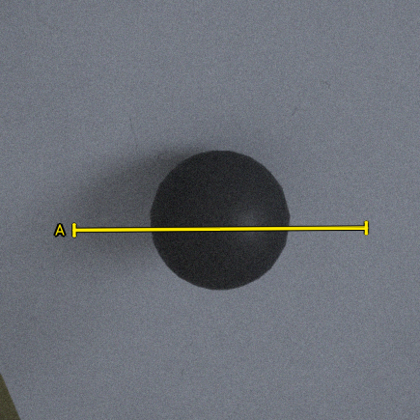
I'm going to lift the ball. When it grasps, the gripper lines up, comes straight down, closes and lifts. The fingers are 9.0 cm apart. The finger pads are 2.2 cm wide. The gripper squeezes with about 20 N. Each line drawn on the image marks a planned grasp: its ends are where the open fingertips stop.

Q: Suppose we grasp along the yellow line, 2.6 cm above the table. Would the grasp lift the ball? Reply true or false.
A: true
